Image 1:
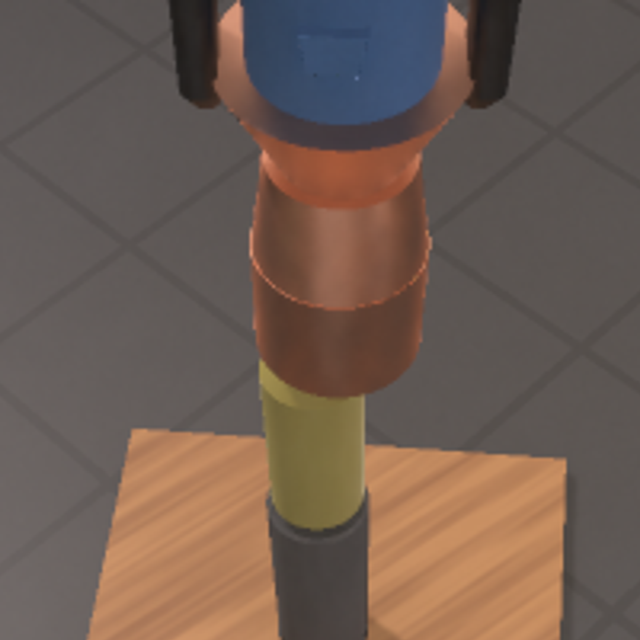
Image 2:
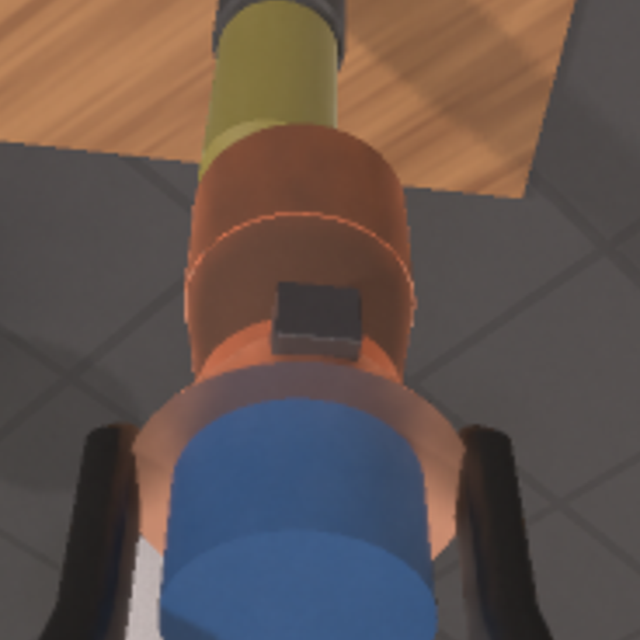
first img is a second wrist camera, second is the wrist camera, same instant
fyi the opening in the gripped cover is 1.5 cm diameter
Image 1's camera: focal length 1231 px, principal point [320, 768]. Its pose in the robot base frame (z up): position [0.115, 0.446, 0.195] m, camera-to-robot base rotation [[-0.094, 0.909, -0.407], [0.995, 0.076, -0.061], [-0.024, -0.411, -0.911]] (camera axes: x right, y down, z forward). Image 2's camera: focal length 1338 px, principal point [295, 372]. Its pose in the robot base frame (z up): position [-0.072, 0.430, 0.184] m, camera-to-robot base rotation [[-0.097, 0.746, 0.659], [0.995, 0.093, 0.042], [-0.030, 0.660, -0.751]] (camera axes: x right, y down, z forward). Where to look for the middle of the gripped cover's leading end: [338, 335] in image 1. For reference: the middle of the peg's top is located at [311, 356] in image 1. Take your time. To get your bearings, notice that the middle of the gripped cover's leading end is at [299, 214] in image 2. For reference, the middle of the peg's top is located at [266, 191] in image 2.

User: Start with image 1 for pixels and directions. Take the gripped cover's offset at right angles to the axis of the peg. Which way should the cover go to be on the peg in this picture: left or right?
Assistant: left
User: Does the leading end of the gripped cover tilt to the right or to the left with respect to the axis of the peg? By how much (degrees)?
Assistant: 1.4° left
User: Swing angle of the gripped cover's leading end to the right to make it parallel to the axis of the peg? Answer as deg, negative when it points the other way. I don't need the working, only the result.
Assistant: 1.4
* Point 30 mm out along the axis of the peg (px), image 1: [303, 154]
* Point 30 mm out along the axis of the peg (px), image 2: [249, 393]
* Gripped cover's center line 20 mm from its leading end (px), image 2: [299, 346]
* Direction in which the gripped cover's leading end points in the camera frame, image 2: [0.01, -0.66, 0.75]
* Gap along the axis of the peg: 0.004 m
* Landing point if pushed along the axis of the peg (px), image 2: [301, 192]
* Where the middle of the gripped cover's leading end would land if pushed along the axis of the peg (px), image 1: [338, 356]
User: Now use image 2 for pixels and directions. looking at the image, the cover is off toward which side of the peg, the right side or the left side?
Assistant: the right side
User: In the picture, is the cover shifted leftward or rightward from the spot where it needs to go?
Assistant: It's shifted rightward.
